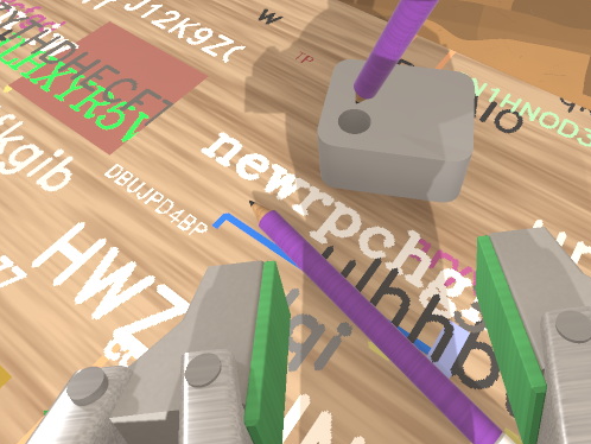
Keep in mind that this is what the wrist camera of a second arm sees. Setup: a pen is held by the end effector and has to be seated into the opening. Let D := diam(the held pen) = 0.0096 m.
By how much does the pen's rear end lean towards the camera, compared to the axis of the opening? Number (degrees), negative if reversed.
14.7
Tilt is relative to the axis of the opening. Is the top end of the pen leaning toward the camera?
Yes
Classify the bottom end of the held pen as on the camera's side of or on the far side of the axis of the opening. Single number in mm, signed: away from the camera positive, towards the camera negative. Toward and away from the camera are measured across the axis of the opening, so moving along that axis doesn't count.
0.8
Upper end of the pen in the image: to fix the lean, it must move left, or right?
left
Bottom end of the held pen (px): x=356, y=102
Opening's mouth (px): x=354, y=121
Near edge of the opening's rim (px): x=354, y=134
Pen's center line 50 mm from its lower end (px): x=401, y=29
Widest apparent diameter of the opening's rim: 33 px
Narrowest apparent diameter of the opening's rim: 25 px
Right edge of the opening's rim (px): x=371, y=121
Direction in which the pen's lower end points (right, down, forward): [-0.29, 0.37, 0.88]
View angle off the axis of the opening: 41.4 degrees
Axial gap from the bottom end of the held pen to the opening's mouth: 10.4 mm
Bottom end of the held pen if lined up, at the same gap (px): x=354, y=104
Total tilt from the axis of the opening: 21.4 degrees
